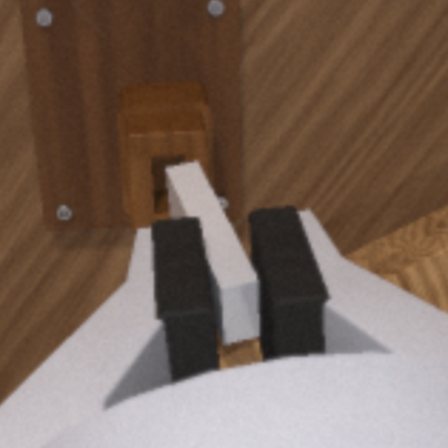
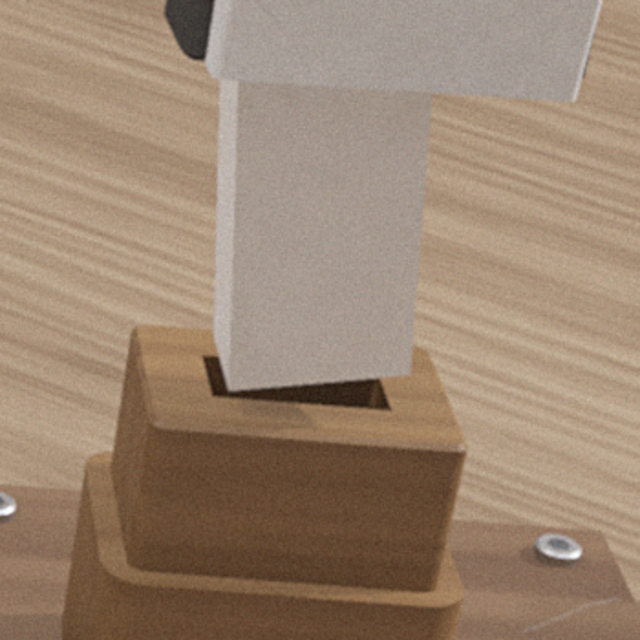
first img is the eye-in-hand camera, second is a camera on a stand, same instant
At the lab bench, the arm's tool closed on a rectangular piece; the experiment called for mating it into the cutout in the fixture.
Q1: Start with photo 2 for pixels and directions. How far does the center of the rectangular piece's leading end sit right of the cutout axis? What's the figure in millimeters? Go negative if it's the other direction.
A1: 0.7
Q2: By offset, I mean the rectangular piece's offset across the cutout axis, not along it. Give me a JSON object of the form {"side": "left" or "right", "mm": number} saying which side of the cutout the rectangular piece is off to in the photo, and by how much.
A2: {"side": "right", "mm": 0.7}
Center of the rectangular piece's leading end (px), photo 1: (183, 191)
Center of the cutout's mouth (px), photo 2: (295, 382)
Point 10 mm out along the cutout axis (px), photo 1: (170, 205)
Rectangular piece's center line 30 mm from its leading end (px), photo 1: (225, 279)
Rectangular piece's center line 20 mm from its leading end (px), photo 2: (322, 127)
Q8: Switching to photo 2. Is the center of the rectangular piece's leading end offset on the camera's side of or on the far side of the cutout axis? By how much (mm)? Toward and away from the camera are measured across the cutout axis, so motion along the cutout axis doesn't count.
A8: Camera's side, 2.9 mm
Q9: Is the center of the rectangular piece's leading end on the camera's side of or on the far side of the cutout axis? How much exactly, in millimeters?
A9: Camera's side, 2.9 mm
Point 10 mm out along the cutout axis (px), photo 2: (317, 262)
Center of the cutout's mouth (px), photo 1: (168, 184)
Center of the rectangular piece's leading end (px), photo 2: (310, 354)
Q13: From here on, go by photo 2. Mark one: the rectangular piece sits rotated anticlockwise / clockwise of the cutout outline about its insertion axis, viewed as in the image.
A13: anticlockwise
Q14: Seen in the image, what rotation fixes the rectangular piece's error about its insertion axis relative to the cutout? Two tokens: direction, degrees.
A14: clockwise 4
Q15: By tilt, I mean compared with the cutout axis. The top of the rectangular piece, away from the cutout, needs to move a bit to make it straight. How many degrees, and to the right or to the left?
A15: 6° to the right
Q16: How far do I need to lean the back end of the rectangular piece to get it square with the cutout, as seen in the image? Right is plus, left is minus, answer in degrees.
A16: 6°
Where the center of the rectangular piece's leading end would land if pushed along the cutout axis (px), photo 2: (302, 400)
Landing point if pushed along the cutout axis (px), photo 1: (182, 183)
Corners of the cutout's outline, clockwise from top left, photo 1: (150, 156), (184, 154), (186, 211), (154, 213)
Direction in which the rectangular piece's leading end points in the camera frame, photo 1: [-0.25, -0.60, 0.76]
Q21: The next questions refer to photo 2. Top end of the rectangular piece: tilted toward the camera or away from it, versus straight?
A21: Toward
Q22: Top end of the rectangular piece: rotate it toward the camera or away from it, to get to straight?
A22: Away
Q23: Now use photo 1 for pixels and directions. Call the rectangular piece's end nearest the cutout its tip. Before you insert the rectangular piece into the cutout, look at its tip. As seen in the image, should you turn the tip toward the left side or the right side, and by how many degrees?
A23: The right side, 11 degrees
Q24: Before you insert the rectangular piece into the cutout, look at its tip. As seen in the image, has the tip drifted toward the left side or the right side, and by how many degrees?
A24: The left side, 11 degrees
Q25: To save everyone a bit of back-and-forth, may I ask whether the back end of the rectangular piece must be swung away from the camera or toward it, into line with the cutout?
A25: Toward
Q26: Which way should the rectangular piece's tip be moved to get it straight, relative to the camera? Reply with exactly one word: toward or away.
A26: away
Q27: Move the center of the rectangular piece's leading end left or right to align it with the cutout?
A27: Left
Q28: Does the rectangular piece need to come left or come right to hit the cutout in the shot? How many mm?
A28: Left, 3.0 mm
